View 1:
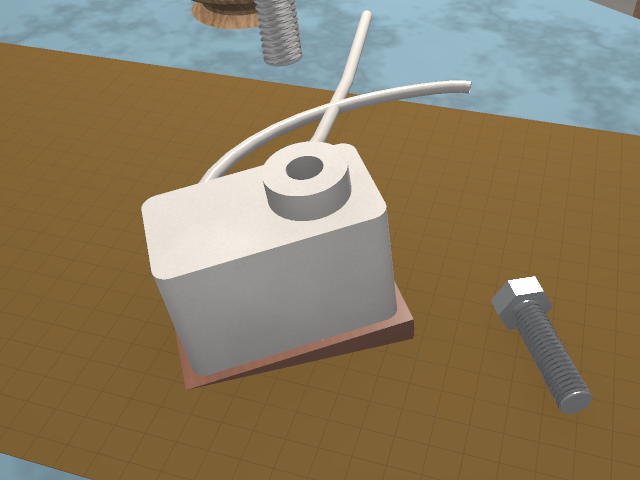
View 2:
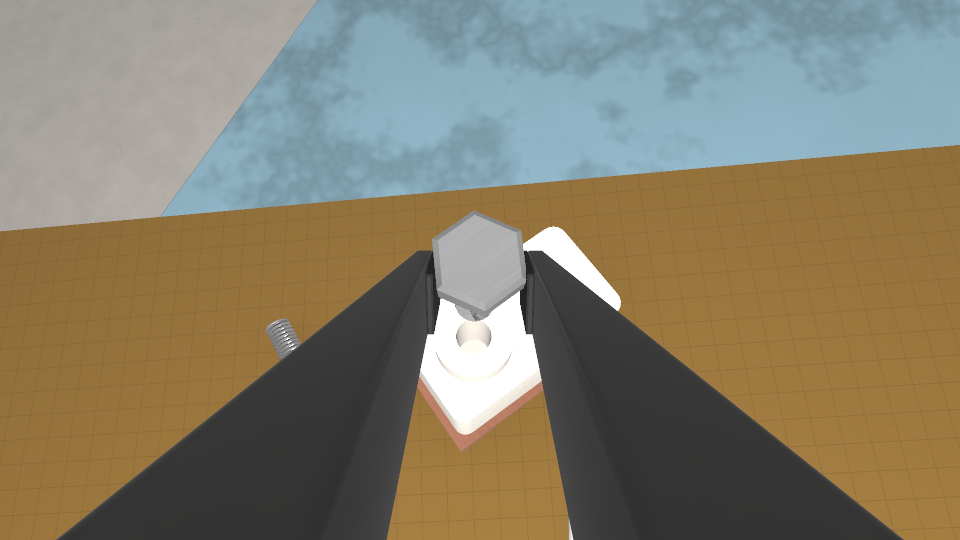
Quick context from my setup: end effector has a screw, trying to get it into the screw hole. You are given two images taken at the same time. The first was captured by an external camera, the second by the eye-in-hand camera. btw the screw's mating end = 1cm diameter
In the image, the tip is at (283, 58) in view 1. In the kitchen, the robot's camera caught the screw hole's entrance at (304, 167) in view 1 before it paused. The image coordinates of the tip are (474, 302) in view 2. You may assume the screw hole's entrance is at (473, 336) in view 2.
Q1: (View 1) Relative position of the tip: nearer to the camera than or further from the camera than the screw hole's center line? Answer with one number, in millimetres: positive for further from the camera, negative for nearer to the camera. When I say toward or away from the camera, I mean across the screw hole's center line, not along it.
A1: 0

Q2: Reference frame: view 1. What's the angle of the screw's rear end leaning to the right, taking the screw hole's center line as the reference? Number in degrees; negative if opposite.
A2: 3

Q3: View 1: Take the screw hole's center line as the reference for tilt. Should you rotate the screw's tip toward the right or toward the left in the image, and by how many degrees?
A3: Toward the right, 3°

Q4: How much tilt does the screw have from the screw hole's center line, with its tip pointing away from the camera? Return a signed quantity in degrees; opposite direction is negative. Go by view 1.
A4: -8

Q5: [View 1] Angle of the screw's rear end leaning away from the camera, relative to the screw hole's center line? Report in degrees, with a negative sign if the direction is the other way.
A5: 8
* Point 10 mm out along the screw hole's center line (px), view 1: (298, 138)
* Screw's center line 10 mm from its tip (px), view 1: (277, 19)
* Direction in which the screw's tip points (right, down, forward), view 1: [0.11, 0.81, 0.57]
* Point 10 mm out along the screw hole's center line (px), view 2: (473, 327)
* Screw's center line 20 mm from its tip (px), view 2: (476, 285)
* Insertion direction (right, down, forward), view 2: [-0.01, 0.36, 0.93]
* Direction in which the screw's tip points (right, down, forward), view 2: [-0.03, 0.23, 0.97]
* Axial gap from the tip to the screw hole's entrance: 34 mm
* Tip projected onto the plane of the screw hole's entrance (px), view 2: (474, 337)
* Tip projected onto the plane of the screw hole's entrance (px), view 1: (304, 166)

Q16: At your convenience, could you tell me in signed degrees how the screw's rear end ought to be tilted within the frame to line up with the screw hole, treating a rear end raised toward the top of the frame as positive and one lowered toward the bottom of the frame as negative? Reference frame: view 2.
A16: +8°
